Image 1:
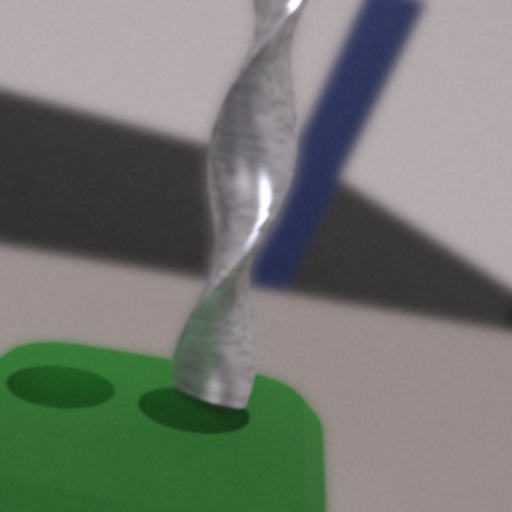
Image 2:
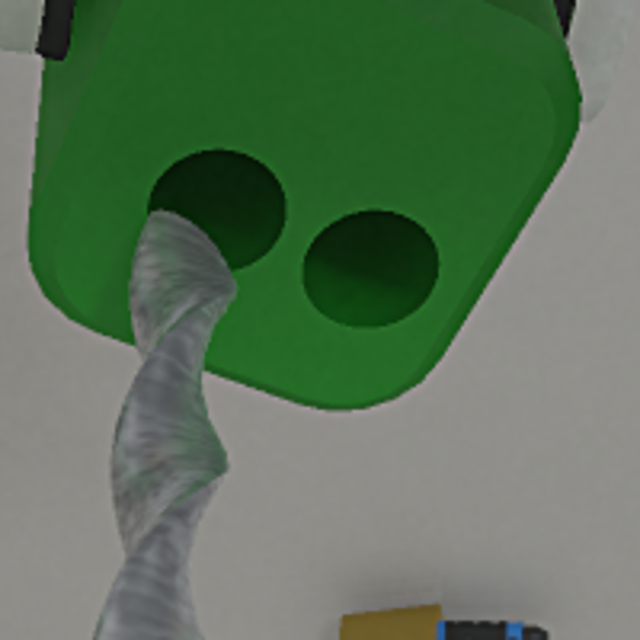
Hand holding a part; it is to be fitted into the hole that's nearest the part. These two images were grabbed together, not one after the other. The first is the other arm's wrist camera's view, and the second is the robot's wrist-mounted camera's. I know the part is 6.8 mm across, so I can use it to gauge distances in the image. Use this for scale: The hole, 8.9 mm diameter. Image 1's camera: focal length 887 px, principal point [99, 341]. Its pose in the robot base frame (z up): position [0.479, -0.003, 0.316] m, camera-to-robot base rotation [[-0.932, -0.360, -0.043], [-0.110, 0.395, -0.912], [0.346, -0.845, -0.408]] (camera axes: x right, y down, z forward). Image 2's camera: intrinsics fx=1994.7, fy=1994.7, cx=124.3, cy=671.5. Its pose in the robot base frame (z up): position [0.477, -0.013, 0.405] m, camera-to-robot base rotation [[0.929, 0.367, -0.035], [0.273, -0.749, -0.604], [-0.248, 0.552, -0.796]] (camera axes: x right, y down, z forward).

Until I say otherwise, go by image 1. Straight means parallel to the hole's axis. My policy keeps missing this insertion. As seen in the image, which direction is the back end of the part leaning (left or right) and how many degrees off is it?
Right, 2 degrees
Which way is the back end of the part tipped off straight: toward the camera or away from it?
The back end is tipped away from the camera.
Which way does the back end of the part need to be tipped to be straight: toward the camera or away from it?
The back end needs to be tipped toward the camera.
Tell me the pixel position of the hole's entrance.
[193, 409]
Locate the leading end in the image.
[208, 394]
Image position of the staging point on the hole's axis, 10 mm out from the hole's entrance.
[210, 288]
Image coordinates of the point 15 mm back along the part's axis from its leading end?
[241, 213]
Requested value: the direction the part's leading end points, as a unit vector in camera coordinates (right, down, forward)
[-0.14, 0.95, 0.27]
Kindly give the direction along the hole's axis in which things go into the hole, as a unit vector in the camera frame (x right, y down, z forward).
[-0.09, 0.94, 0.33]
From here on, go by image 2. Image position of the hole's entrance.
[216, 212]
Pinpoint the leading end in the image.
[187, 246]
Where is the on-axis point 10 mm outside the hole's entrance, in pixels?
[220, 299]
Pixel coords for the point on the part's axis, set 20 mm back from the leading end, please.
[171, 446]
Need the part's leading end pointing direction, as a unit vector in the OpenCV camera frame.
[0.07, -0.72, 0.69]
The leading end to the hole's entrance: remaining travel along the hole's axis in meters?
0.0003 m
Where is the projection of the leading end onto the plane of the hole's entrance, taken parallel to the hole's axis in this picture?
[187, 244]
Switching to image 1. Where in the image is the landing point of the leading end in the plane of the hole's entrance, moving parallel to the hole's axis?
[207, 397]
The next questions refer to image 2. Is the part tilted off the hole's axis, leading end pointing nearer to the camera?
yes
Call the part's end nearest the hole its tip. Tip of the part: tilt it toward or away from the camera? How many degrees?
Away, 3°
